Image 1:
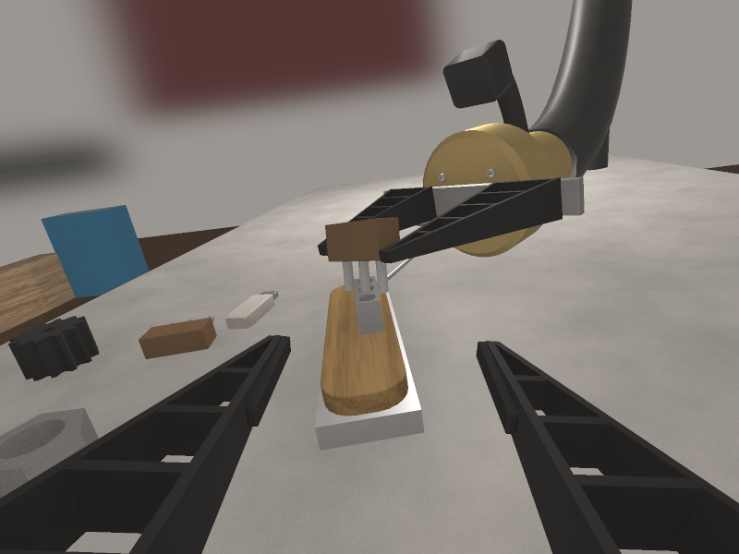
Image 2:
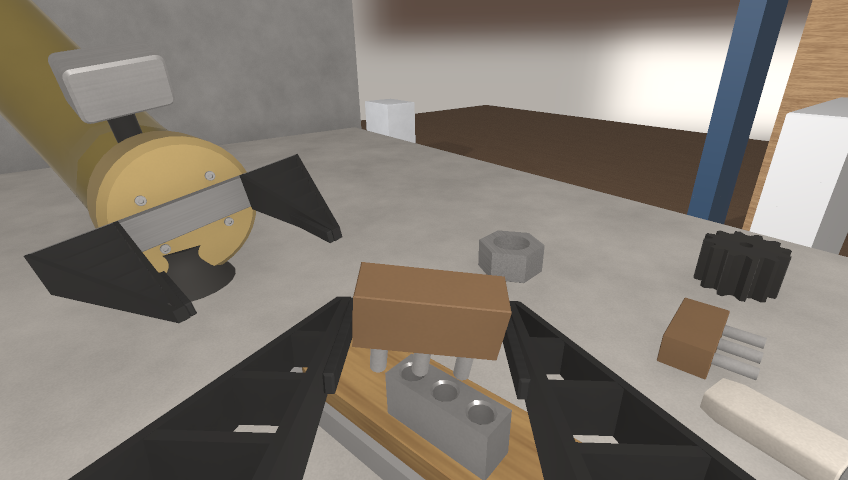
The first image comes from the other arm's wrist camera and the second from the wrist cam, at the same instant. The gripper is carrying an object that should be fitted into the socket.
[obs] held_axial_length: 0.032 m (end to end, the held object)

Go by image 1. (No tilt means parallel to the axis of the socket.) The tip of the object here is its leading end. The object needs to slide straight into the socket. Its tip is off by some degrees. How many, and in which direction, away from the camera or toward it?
13 degrees, toward the camera.
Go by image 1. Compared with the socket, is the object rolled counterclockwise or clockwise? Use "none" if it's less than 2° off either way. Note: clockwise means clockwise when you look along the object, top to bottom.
Counterclockwise
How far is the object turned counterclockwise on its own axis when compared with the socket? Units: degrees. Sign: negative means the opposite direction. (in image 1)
40
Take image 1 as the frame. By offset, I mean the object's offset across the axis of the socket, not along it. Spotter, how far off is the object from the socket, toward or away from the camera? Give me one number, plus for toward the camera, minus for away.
+9.2 mm
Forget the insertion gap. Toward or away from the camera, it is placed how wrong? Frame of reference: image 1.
Too much toward the camera
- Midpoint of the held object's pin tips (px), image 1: (365, 291)
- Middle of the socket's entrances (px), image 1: (365, 288)
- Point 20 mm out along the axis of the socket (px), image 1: (359, 249)
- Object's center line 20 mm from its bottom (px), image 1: (362, 248)
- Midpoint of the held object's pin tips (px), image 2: (419, 369)
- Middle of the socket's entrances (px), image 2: (444, 390)
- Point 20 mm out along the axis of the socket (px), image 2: (445, 330)
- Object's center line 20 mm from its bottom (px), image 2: (427, 321)
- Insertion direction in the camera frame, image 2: [0.02, 0.91, 0.41]
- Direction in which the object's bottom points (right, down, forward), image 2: [-0.11, 0.80, 0.59]
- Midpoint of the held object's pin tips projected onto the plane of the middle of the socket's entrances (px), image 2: (420, 375)
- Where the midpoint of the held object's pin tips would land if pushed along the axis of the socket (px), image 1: (366, 295)
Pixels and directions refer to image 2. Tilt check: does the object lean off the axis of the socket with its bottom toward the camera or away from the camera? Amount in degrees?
12° away
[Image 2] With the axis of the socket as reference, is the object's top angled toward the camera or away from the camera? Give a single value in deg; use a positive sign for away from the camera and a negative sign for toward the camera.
-12
